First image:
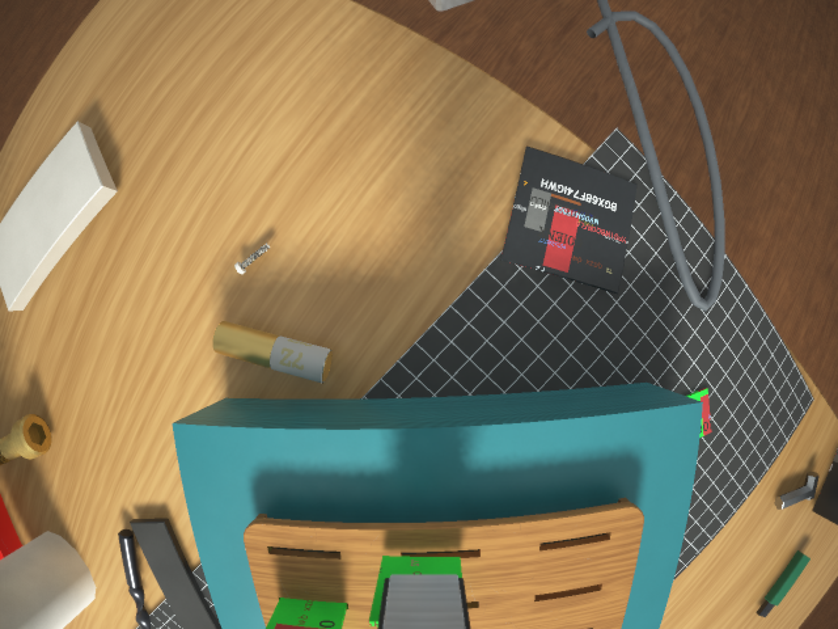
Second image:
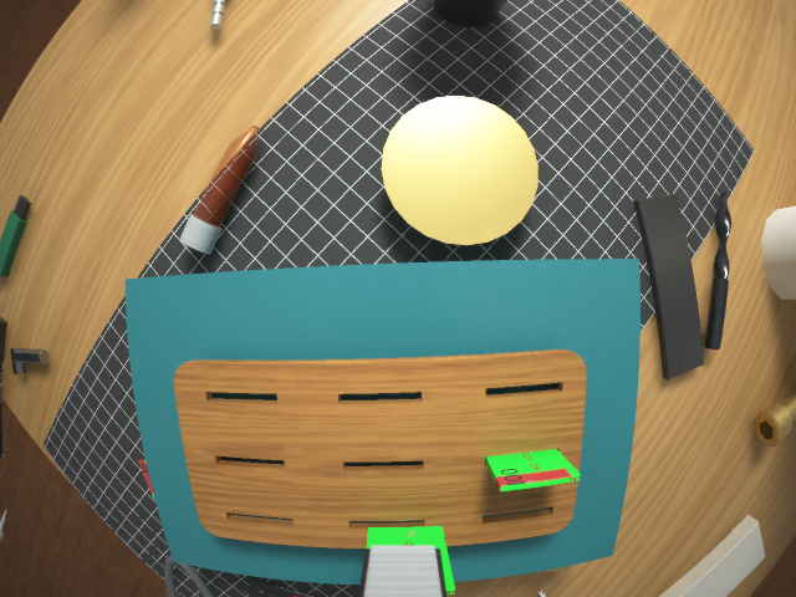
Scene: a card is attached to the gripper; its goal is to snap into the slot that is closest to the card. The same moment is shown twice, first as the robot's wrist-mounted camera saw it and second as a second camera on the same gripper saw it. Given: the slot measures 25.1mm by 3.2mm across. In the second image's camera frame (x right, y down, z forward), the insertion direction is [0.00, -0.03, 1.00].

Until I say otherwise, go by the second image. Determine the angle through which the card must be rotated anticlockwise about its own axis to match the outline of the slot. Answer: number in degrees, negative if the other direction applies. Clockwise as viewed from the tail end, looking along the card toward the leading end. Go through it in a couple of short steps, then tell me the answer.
Across its leading end, its midline runs from x=368, y=529 to x=441, y=528
Matched to the slot, that would run from x=368, y=530 to x=442, y=527
So it's rolled about 2° clockwise
Final answer: 2

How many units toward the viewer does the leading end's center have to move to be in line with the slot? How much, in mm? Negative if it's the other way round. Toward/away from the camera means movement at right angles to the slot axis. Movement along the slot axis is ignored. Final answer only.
0.0

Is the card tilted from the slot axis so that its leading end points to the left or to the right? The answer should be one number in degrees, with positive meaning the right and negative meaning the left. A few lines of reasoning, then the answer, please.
Leading end at x=405, y=529
10 mm back along its center line: x=406, y=547
If it were straight, that would be at x=405, y=546
The difference has a component of 0.8 px to the right
At about 3.29 px/mm, that's 0.8 / 3.29 = 0.2 mm
Its tail end leans asin(0.2 / 10) = 1° that way, so its leading end points to the left
Final answer: -1

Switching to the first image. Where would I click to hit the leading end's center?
x=421, y=559

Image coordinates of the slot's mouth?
x=440, y=555

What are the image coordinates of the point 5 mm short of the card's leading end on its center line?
x=420, y=567

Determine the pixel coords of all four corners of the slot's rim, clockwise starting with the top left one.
x=400, y=552, x=480, y=549, x=480, y=557, x=401, y=560

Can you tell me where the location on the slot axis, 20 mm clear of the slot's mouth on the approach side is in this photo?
x=443, y=593

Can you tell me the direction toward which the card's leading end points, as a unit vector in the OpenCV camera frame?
[0.03, -0.02, 1.00]

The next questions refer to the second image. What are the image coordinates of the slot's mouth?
x=386, y=525

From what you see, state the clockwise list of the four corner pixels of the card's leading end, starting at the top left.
x=368, y=526, x=442, y=525, x=441, y=530, x=368, y=531

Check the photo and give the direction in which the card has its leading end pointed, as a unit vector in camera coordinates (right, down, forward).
[-0.02, -0.04, 1.00]

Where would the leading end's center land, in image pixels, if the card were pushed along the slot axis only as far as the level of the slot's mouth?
x=405, y=525

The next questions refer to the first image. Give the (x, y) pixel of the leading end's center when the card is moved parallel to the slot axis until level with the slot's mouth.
x=421, y=555

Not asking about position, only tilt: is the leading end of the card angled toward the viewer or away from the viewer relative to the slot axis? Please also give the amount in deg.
Away, 1°
